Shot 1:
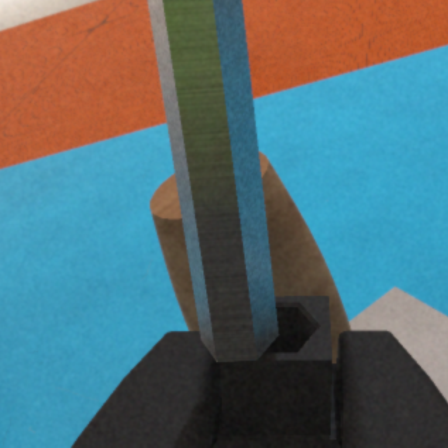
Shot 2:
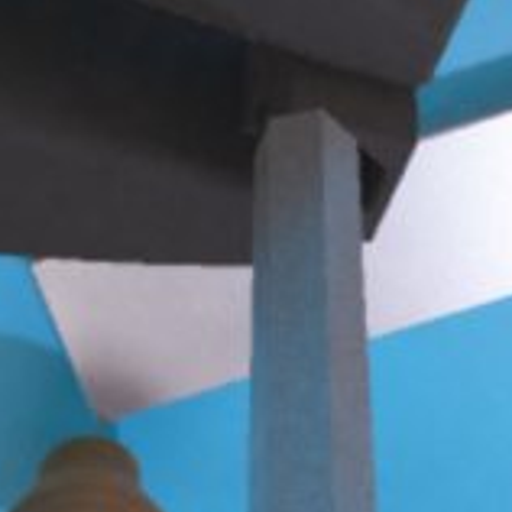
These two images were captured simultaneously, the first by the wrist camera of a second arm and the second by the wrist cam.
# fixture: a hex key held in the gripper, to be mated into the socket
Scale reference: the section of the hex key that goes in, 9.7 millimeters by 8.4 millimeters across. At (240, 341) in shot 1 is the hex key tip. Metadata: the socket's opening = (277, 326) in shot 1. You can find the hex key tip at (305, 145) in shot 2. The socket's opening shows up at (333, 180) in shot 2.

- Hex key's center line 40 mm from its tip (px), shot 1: (199, 35)
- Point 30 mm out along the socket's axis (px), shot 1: (275, 118)
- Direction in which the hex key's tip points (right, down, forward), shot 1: [0.07, 0.92, 0.38]
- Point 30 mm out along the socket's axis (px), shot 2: (325, 428)
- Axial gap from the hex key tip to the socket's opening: 1.2 mm
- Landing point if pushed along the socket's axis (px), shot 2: (305, 136)
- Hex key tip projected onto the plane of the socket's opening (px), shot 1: (240, 348)
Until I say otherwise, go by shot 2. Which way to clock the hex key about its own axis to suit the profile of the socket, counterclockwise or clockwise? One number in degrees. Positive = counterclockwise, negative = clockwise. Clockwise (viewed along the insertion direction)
0
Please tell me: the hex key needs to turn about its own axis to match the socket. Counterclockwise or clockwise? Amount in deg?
0°
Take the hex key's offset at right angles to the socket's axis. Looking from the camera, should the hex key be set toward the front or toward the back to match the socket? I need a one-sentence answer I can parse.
It should be set toward the back.
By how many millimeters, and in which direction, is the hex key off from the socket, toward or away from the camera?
5.4 mm toward the camera
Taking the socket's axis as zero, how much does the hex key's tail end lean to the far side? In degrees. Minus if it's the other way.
-4
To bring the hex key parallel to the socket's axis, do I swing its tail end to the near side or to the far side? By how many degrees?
Far side, 4°
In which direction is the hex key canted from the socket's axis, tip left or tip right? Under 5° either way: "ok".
ok
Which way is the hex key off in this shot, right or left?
It's off to the left.
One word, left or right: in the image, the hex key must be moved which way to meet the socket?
right
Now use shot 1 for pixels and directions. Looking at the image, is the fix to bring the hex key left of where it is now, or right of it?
The fix is to bring it right.
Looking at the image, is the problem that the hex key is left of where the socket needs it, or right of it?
It's left of it.
